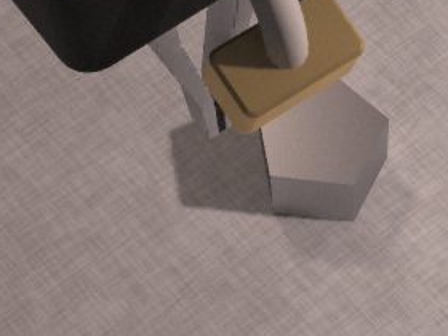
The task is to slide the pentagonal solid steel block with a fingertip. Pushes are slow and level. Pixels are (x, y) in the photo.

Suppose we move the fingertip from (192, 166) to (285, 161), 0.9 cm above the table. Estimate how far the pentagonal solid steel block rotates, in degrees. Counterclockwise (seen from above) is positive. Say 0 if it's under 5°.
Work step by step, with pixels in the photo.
In the photo, it goes mostly right.
The center of mass is at (320, 150). Projected to the push's height, it's at (320, 161).
The push's line passes through the center of mass.
Pushing right, through the center of mass, slides it with almost no turn.
Answer: 0
